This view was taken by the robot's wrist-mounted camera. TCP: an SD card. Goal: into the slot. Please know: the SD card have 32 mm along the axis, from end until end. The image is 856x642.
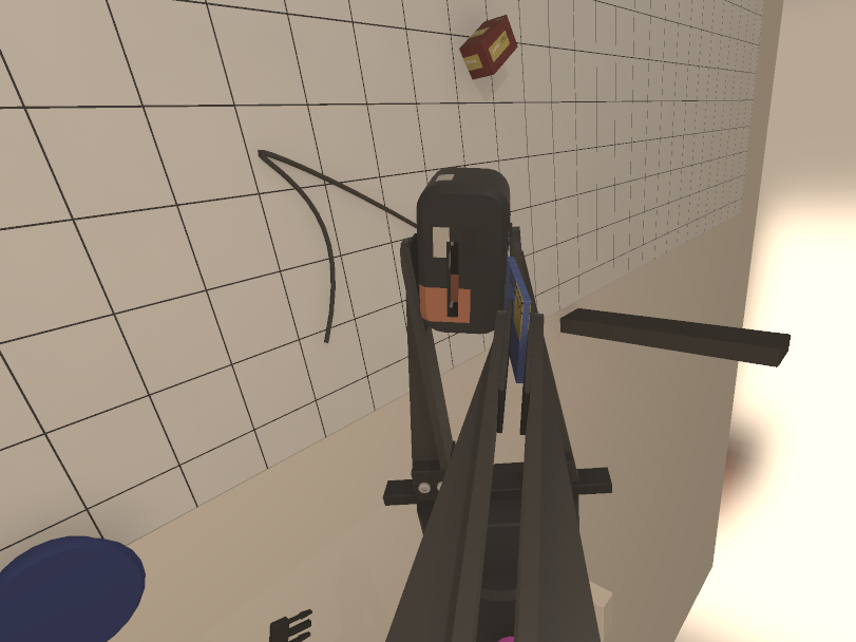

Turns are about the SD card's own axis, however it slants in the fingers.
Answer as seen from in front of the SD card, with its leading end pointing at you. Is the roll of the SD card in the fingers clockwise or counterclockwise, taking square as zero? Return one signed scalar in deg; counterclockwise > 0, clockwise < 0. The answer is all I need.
0
